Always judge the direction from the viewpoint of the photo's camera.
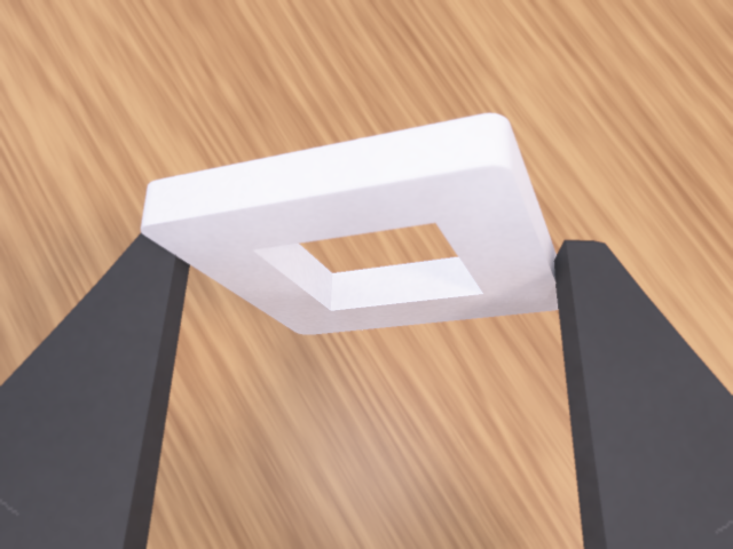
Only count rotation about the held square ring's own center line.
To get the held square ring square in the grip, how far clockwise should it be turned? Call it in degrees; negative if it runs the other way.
22
